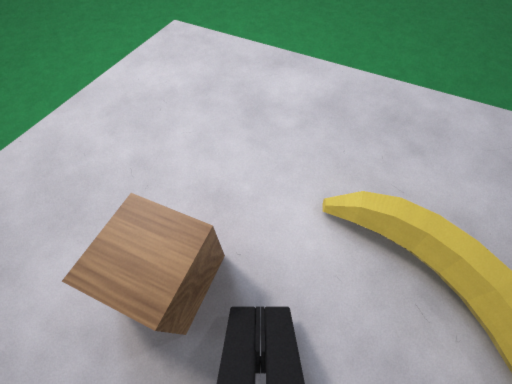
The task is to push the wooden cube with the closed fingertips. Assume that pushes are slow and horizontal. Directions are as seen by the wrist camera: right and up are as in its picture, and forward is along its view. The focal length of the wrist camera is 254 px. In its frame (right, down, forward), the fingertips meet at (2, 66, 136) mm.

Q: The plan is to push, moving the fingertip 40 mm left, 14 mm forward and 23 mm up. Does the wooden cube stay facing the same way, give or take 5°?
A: No
